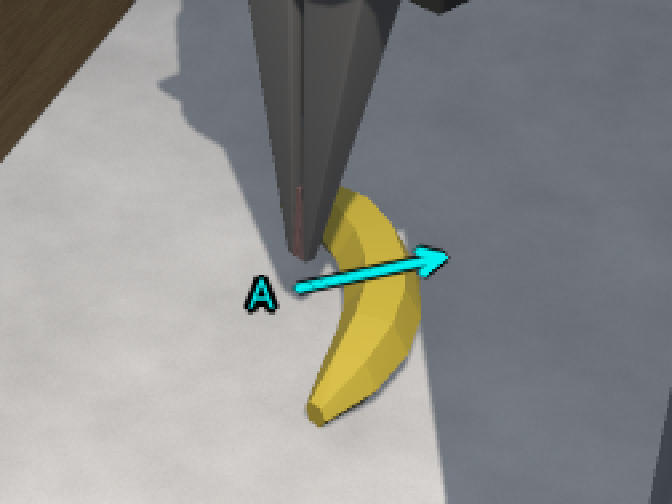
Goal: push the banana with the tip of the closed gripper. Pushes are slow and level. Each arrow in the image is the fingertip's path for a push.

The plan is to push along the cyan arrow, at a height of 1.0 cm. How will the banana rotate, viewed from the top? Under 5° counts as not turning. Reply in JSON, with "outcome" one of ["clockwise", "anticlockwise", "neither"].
{"outcome": "clockwise"}
